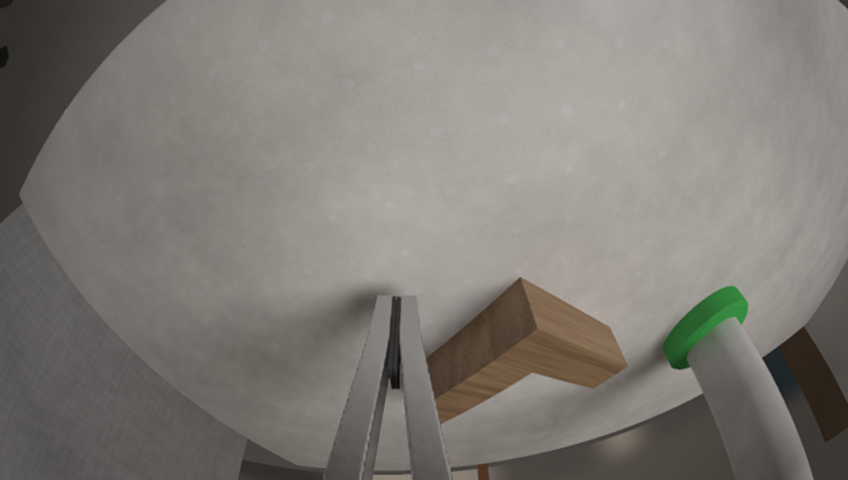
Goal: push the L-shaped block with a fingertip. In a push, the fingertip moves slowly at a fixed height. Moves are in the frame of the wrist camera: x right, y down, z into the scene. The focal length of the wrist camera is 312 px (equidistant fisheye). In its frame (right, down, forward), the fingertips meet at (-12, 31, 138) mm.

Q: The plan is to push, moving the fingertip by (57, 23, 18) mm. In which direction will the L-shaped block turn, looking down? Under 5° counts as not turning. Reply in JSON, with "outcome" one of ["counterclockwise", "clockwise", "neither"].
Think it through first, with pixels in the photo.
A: The push goes from (397, 308) to (509, 341).
In the photo, it goes mostly right.
The center of mass is at (515, 359). Projected to the push's height, it's at (514, 354).
The push's line passes above the center of mass.
Pushing right, above the center of mass, turns it clockwise.
Answer: {"outcome": "clockwise"}
